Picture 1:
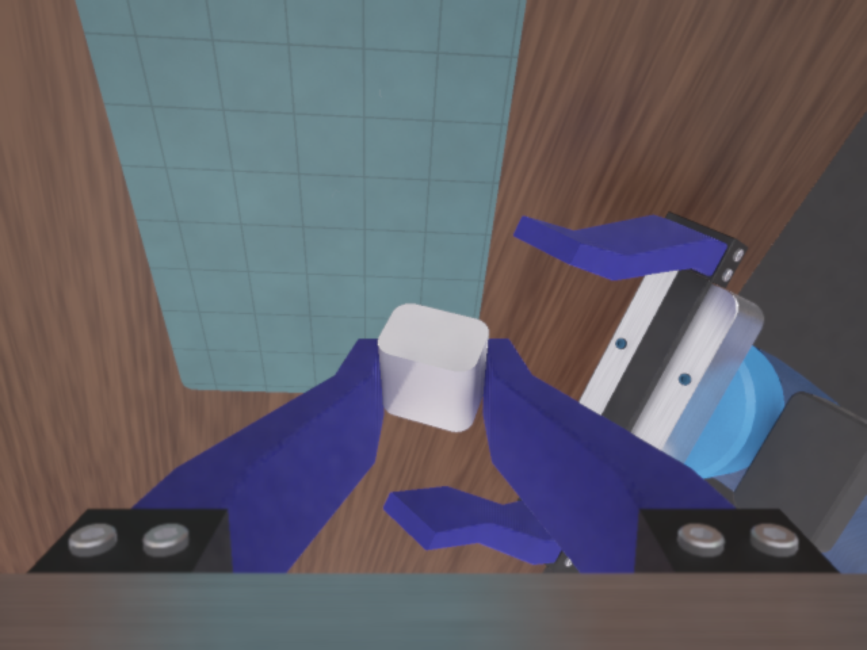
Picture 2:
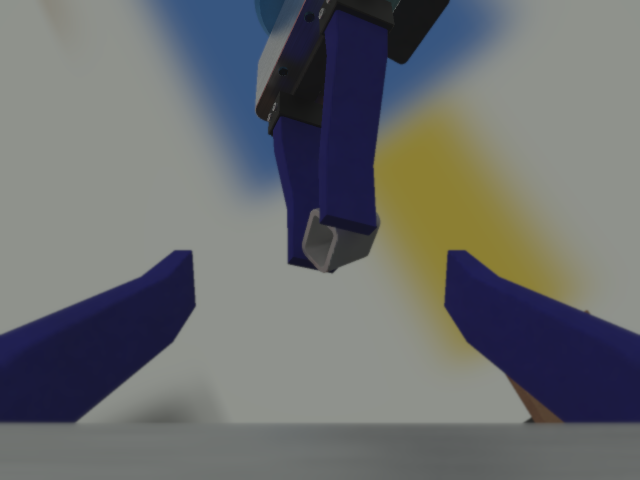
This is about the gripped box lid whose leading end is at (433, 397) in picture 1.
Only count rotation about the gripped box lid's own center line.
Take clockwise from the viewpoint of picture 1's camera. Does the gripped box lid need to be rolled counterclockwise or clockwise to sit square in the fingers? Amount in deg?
Counterclockwise, 19.2°
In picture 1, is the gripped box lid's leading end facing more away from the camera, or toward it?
Away
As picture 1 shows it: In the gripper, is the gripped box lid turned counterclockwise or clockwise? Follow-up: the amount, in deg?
Clockwise, 19.2°
